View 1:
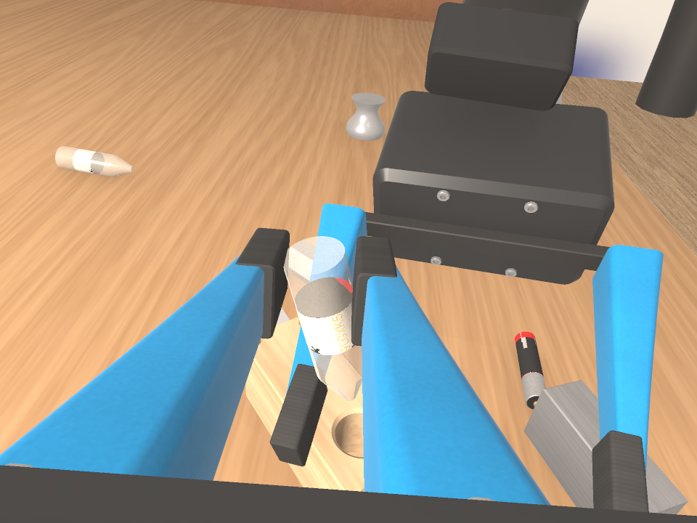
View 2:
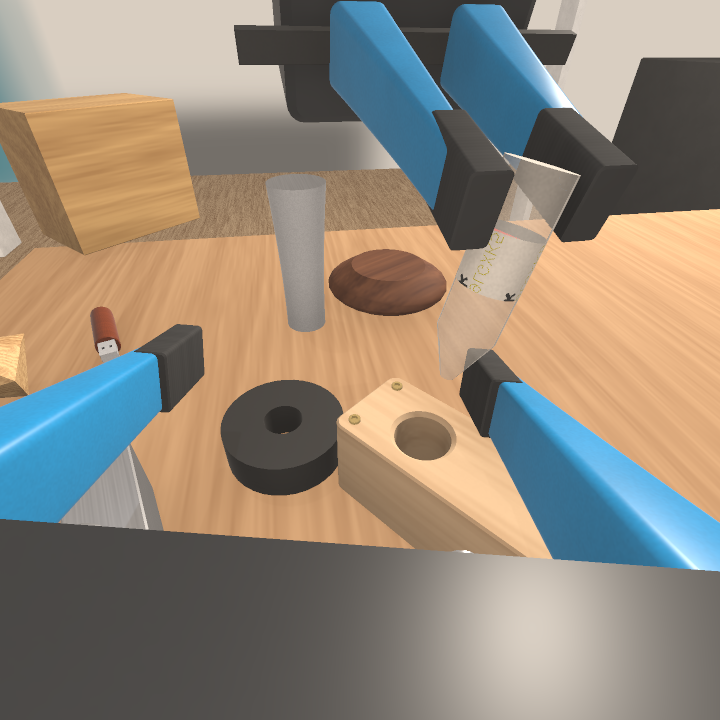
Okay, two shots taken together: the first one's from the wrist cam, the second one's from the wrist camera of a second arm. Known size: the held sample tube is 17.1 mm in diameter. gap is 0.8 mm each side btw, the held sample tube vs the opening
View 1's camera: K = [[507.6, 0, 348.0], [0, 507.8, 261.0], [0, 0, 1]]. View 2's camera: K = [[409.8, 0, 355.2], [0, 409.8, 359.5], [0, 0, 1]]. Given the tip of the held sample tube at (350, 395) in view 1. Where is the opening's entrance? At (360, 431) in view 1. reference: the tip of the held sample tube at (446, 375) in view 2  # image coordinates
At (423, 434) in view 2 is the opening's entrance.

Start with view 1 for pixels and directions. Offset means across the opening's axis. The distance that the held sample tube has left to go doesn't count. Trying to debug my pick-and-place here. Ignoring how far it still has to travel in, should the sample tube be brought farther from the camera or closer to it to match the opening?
Farther

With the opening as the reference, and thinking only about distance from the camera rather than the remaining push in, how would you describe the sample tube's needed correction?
Further from the camera
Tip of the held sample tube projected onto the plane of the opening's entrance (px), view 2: (437, 427)
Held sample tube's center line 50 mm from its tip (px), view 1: (320, 282)
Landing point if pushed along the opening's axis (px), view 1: (345, 436)
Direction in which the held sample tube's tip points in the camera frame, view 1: [0.17, 0.78, 0.60]

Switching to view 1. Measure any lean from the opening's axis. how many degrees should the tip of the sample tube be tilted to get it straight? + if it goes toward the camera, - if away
+3°
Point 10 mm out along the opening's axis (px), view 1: (363, 414)
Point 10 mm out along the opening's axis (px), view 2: (426, 412)

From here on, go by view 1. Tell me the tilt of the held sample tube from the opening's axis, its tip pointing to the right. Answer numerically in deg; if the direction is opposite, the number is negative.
14

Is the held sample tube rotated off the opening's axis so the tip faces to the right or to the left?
Right

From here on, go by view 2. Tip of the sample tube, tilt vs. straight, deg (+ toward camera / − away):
8°

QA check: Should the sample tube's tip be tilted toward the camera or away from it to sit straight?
The tip should be tilted 8° away from the camera.

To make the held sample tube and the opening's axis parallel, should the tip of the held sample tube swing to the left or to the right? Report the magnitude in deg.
Right, 11°
